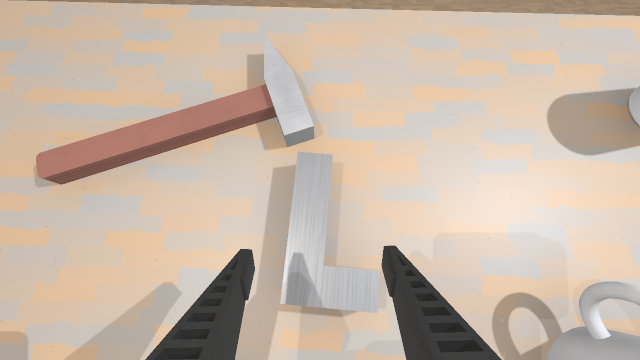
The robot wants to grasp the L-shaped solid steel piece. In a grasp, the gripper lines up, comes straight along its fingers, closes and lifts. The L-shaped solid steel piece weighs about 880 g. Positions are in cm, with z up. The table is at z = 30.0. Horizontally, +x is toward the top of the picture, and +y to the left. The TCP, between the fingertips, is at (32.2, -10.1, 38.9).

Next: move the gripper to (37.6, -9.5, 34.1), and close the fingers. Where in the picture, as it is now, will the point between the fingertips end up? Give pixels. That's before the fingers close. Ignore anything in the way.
(310, 179)

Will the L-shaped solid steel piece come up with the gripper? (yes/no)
no

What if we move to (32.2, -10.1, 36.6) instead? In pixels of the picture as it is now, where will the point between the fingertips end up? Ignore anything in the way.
(318, 258)

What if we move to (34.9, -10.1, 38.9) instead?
(318, 203)

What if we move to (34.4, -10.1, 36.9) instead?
(318, 219)

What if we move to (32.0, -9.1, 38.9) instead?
(299, 261)

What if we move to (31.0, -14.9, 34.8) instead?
(395, 279)

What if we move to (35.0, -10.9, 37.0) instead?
(332, 208)

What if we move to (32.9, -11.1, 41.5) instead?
(343, 238)

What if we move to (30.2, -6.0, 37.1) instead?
(241, 296)
